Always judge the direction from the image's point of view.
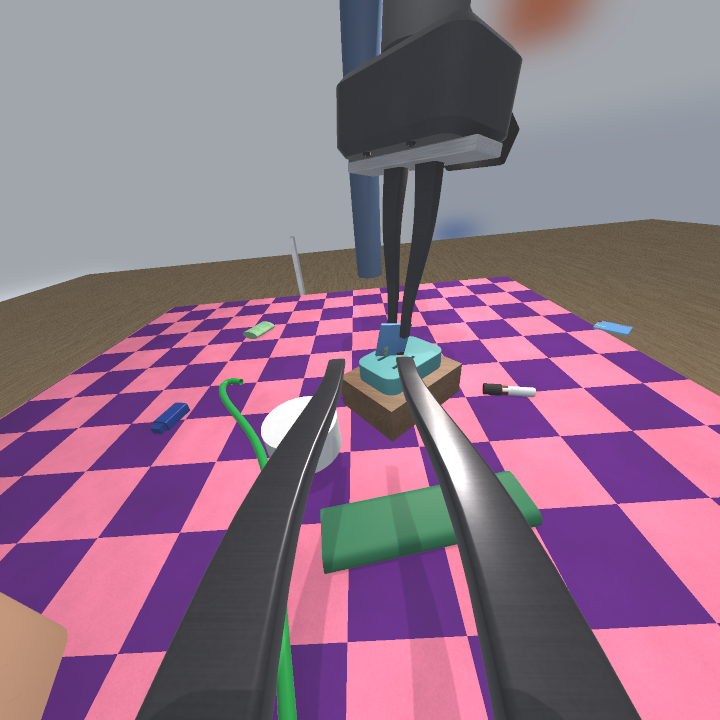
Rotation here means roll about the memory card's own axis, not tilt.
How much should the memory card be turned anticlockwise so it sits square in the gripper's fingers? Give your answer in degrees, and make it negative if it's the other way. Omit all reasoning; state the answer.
+30
